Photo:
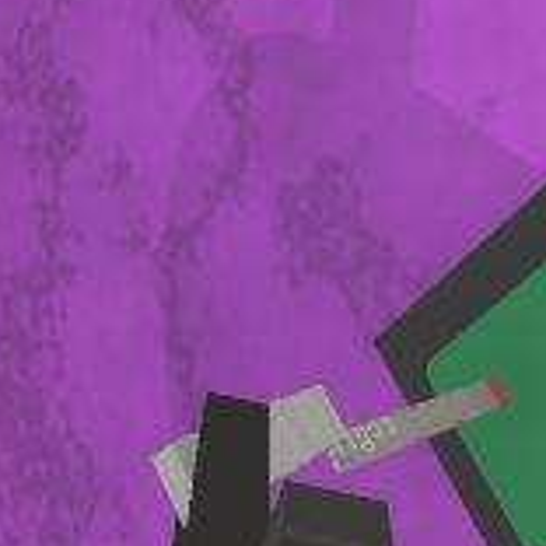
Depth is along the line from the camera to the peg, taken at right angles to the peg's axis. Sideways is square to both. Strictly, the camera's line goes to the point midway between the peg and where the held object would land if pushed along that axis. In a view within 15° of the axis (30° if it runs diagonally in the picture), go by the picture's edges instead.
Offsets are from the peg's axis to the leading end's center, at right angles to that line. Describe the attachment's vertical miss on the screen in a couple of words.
Too far up
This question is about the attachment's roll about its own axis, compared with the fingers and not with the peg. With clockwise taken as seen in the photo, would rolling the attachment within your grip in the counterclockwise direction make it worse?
No
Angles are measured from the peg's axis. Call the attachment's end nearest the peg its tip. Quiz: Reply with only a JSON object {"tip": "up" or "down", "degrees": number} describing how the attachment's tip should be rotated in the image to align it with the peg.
{"tip": "down", "degrees": 4}
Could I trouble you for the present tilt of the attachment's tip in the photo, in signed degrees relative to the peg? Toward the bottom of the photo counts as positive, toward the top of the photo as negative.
-4°
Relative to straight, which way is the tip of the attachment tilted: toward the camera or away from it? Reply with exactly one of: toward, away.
away
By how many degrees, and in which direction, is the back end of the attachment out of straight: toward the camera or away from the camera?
14°, toward the camera
